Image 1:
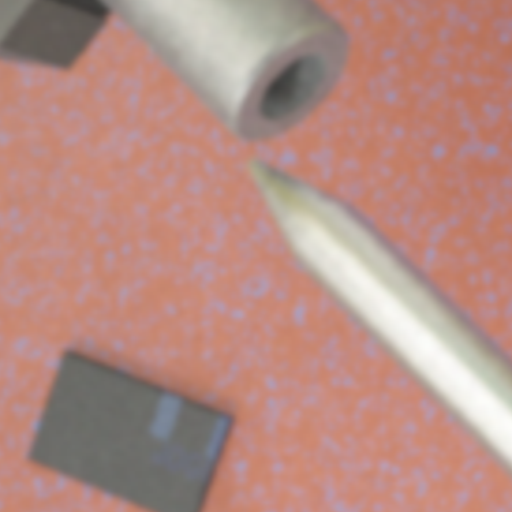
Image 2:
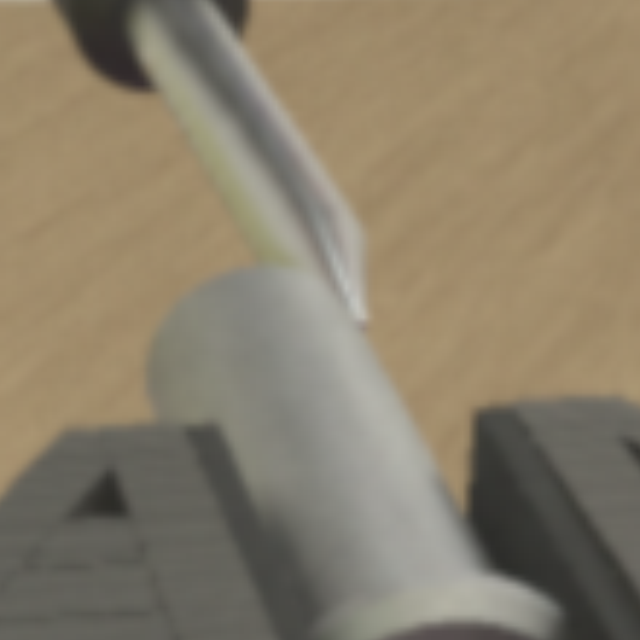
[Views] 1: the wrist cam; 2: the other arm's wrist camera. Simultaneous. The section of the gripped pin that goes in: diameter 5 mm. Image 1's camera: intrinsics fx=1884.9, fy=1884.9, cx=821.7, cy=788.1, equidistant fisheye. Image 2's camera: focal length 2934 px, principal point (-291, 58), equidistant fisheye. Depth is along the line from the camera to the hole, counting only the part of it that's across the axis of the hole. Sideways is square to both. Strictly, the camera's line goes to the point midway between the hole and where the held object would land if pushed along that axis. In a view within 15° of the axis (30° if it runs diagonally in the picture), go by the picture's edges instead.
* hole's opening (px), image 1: (293, 86)
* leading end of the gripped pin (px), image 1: (251, 162)
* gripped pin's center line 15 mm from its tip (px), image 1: (406, 314)
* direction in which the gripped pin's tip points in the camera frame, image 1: [-0.71, -0.70, 0.07]
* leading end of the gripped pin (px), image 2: (358, 327)
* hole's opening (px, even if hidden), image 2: (252, 363)
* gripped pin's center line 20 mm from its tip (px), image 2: (252, 153)
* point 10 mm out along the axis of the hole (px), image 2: (208, 271)
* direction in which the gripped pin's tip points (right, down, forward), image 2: [0.07, 0.35, -0.93]
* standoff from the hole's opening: 1.6 mm
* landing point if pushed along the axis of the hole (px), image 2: (367, 342)
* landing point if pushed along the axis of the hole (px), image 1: (236, 146)
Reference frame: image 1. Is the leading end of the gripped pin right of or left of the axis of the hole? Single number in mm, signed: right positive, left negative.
-5.1
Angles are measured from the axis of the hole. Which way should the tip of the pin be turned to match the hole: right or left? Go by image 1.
Right
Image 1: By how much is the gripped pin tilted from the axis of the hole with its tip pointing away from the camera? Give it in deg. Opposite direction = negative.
+2
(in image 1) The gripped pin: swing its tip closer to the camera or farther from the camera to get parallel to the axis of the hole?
closer
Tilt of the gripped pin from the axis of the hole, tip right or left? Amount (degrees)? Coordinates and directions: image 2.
1° right
